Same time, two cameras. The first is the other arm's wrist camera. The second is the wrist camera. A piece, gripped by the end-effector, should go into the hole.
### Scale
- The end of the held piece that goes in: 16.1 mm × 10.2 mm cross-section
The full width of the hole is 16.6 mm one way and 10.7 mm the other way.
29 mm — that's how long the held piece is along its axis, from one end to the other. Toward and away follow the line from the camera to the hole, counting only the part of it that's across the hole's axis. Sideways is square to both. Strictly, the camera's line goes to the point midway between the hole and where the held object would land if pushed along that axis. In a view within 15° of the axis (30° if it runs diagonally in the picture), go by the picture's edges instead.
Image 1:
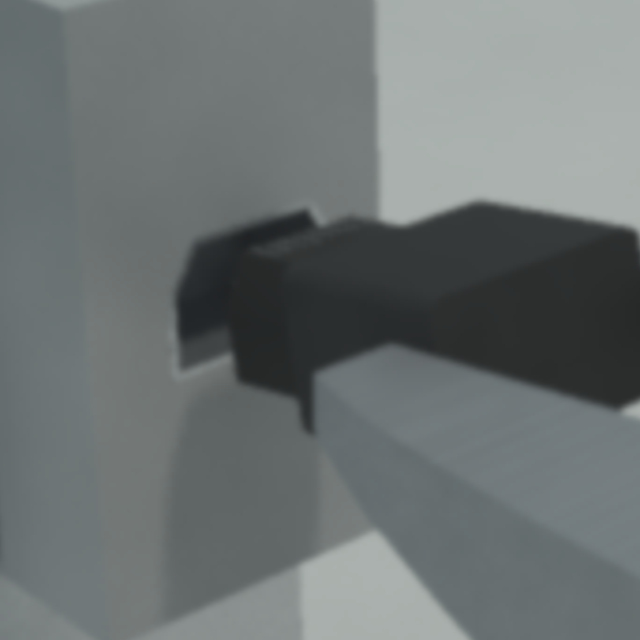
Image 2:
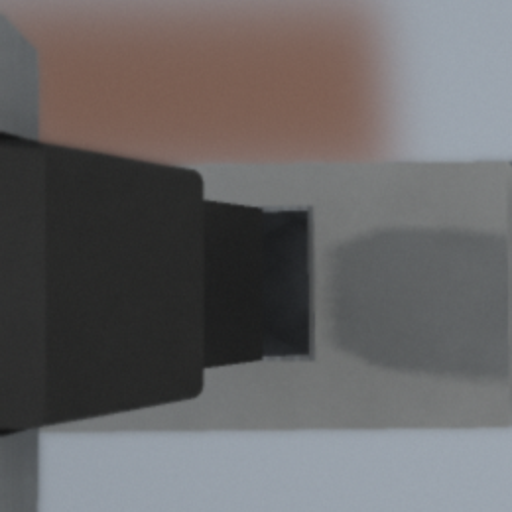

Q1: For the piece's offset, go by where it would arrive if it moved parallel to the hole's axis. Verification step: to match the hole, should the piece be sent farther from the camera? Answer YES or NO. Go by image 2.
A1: NO

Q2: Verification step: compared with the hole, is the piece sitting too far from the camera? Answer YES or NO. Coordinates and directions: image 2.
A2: YES

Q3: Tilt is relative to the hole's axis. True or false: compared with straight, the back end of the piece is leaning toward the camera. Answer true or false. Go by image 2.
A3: false

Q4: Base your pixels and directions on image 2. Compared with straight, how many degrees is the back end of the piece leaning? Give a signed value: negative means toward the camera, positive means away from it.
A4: +9.5°

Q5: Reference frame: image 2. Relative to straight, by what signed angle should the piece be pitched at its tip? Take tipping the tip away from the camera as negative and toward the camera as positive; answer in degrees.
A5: -9.5°
